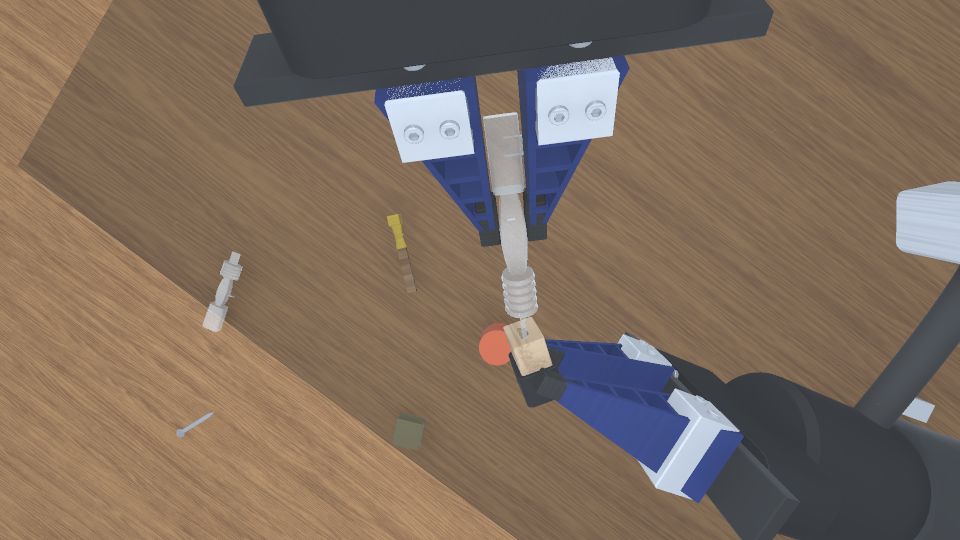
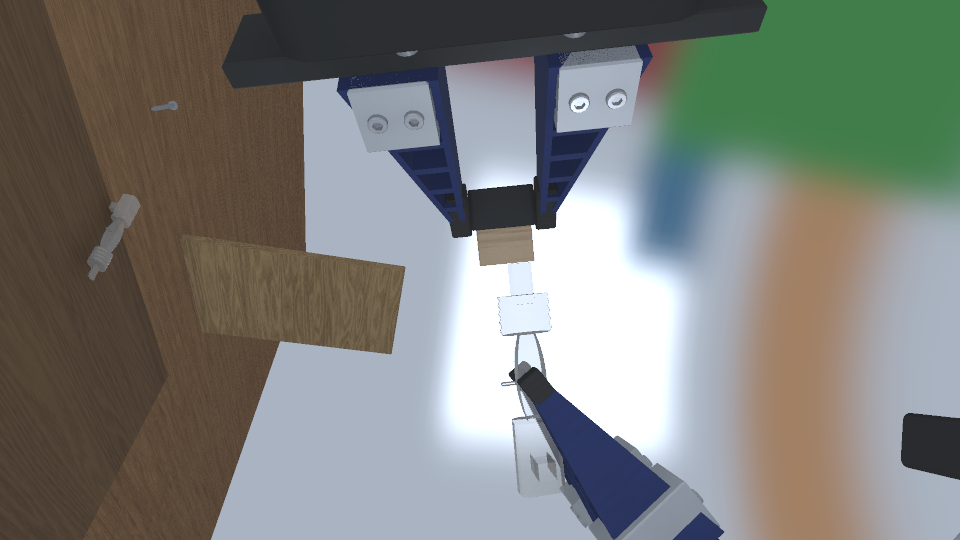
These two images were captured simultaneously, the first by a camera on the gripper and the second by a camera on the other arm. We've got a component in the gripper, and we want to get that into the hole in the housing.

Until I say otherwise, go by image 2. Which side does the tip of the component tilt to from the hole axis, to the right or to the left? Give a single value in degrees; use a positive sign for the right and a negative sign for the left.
0
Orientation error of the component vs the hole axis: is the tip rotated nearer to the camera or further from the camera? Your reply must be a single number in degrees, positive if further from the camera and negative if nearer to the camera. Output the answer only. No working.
10
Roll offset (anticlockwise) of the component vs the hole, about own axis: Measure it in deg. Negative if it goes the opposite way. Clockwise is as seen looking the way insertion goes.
-10
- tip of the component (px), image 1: (524, 334)
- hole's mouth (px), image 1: (522, 331)
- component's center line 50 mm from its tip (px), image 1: (508, 190)
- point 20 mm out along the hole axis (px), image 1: (506, 281)
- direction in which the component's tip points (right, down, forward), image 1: [0.13, 0.94, 0.33]
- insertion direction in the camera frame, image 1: [0.30, 0.89, 0.34]
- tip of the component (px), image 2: (519, 263)
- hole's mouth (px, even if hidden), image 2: (506, 261)
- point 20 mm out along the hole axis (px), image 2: (512, 321)
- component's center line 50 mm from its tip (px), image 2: (534, 417)
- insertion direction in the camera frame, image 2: [-0.10, -0.99, -0.14]
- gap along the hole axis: 1 mm
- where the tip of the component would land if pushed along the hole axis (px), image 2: (519, 260)
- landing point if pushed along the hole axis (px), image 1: (525, 337)
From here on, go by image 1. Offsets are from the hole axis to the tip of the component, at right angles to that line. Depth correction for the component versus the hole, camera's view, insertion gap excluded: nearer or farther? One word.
farther
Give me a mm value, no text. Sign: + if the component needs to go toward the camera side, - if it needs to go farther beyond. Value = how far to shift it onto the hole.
-4
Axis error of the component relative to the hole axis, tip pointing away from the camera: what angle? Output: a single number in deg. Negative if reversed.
-1
